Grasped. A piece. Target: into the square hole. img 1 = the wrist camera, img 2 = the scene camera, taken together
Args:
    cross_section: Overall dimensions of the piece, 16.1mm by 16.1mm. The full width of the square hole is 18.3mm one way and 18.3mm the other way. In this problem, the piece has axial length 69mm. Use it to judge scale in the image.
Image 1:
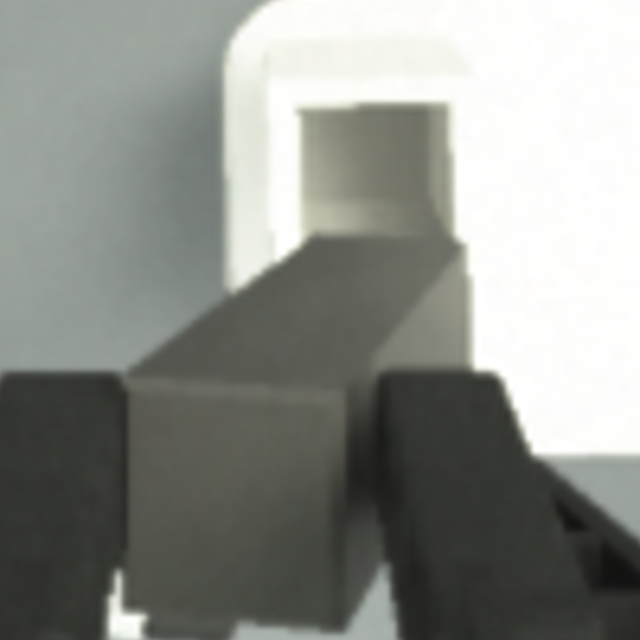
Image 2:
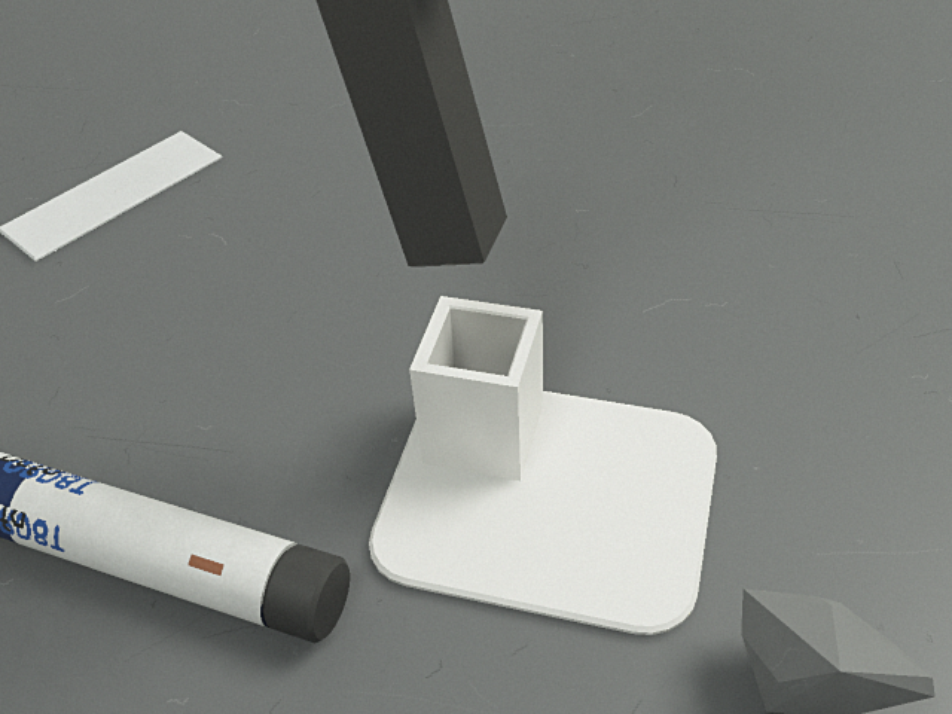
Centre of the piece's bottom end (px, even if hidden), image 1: (394, 314)
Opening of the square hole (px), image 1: (375, 182)
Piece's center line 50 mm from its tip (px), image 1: (287, 437)
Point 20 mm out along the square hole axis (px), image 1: (388, 223)
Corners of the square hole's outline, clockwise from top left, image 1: (295, 106), (451, 102), (456, 258), (300, 262)
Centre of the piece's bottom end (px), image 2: (459, 245)
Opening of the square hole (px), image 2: (477, 339)
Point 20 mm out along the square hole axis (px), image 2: (472, 272)
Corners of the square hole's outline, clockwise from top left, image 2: (449, 306), (526, 317), (507, 374), (426, 361)
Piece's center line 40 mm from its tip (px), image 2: (400, 55)
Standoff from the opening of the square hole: 32.4 mm
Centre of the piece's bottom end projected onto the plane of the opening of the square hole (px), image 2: (468, 358)
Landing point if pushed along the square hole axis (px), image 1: (373, 235)
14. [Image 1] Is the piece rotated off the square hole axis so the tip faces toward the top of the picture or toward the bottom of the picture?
Down
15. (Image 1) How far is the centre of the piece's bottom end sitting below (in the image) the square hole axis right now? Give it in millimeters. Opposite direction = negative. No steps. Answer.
6.2
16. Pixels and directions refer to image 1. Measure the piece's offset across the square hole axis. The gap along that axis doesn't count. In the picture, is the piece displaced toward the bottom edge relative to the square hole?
Yes
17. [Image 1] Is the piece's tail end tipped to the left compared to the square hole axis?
Yes
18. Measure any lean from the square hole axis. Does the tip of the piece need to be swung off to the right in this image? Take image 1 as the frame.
No.
